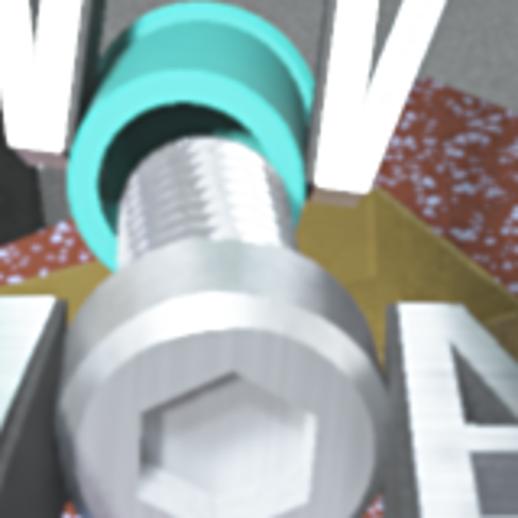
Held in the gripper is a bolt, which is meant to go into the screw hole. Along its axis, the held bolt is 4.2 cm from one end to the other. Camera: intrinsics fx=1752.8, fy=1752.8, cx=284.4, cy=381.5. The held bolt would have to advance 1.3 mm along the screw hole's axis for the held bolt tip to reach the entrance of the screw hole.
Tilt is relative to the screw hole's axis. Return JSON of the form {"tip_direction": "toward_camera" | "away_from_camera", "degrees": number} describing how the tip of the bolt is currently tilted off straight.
{"tip_direction": "toward_camera", "degrees": 5.6}
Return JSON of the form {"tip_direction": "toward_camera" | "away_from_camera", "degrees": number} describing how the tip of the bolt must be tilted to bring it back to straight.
{"tip_direction": "away_from_camera", "degrees": 5.6}
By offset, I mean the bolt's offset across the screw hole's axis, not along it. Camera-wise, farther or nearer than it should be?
Farther
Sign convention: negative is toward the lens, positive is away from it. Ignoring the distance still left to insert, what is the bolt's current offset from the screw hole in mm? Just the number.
1.4
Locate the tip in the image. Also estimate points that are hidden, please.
[204, 212]
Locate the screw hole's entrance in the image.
[185, 188]
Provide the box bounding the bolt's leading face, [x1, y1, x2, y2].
[126, 140, 282, 282]
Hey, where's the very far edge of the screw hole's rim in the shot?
[167, 270]
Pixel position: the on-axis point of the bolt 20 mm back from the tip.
[213, 314]
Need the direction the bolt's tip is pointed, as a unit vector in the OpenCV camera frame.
[-0.08, -0.51, 0.86]
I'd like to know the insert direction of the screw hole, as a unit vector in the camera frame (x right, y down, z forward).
[0.02, -0.40, 0.92]
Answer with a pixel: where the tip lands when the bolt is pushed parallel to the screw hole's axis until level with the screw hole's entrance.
[205, 208]
